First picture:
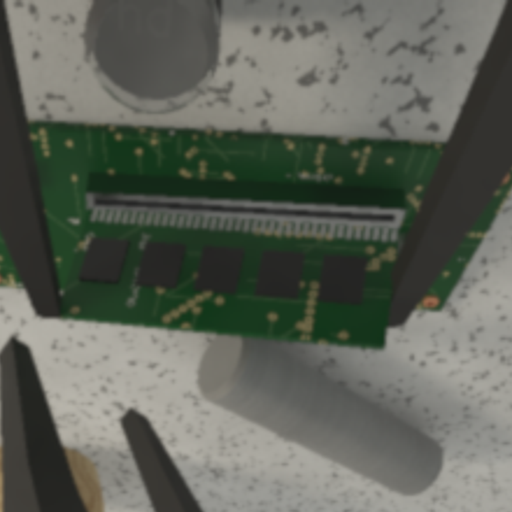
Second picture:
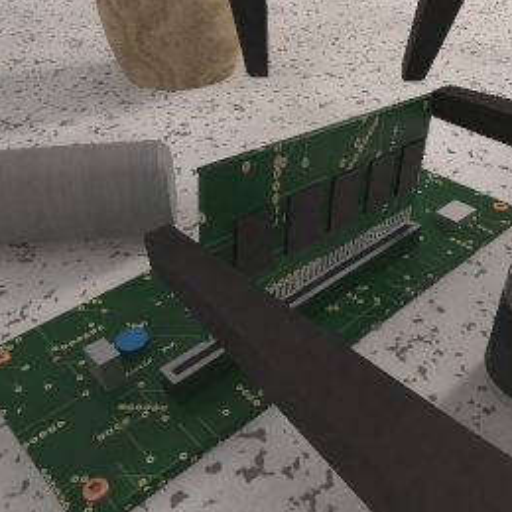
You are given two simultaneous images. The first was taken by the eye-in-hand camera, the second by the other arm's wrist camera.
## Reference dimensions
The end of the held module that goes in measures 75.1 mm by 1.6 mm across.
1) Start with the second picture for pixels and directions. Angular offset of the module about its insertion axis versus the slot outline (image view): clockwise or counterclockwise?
counterclockwise
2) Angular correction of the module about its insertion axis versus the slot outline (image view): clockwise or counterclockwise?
clockwise
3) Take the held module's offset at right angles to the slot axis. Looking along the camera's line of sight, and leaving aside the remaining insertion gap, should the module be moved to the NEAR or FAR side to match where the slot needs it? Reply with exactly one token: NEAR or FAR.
FAR
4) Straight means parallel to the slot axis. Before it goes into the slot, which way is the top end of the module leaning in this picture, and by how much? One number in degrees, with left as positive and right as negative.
-4°
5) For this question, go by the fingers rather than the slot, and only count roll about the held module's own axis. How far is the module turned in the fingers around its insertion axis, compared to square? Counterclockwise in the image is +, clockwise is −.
8°
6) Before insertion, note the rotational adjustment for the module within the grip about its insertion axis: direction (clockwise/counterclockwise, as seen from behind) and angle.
Clockwise, 8°
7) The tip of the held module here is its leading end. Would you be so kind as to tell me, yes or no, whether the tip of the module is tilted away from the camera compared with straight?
No
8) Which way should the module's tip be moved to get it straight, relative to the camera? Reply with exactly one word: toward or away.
away
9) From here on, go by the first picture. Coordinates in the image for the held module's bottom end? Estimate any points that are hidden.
x=238, y=220
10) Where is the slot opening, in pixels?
x=244, y=210
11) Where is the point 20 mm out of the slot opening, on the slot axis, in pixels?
x=242, y=274
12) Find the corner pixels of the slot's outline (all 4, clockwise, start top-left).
x=98, y=199, x=391, y=215, x=388, y=221, x=99, y=205
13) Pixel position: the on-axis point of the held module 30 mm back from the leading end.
x=215, y=323
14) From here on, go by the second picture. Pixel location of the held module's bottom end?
x=327, y=266
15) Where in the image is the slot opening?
x=309, y=286
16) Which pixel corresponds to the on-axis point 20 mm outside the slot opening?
x=309, y=214
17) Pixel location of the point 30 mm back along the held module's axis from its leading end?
x=342, y=134
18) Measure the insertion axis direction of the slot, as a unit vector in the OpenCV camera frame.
[0.01, 0.79, 0.62]
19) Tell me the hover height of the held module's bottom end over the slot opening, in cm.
0.73 cm
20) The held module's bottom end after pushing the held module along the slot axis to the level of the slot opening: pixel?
x=326, y=291
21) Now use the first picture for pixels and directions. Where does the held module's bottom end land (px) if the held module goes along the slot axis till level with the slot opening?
x=238, y=197
